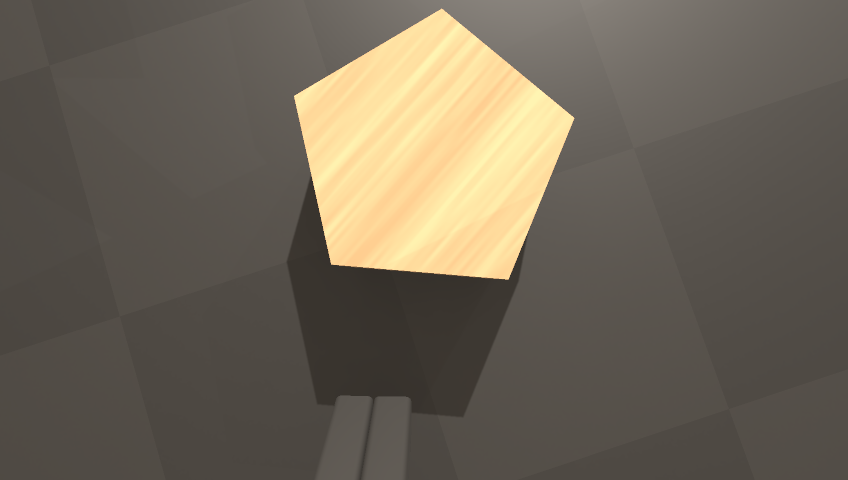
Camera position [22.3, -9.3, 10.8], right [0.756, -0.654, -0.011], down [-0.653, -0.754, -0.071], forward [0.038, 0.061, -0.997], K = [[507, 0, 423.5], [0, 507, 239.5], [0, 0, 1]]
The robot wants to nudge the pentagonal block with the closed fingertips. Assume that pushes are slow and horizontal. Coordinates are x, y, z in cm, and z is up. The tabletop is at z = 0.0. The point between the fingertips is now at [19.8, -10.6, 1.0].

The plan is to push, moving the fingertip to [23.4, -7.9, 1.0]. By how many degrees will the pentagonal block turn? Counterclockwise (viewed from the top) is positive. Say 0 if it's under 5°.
0

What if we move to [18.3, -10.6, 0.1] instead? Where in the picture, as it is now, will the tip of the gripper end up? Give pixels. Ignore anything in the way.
[322, 452]

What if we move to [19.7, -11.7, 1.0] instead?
[408, 466]

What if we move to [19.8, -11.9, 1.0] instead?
[421, 471]

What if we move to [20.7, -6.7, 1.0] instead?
[279, 230]
